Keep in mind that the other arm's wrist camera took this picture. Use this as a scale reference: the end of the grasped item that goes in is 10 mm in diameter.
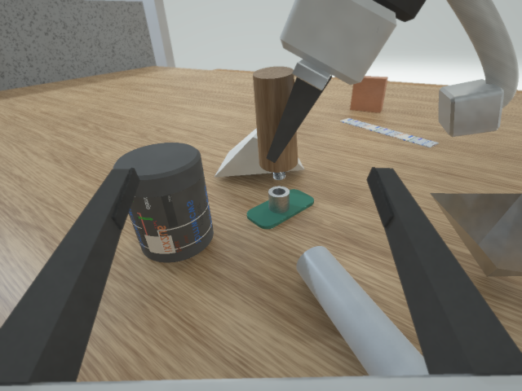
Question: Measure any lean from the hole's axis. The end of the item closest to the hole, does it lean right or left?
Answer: It leans right.
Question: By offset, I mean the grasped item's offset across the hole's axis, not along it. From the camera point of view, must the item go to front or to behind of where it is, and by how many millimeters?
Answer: To front, 2.5 mm
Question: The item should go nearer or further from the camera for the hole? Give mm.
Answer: Nearer, 2.5 mm.
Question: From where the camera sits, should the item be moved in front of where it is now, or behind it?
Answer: in front
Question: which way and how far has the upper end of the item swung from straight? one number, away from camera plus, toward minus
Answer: -7.1°
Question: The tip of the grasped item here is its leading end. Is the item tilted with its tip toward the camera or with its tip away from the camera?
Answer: It's tilted 7.1° with its tip away from the camera.
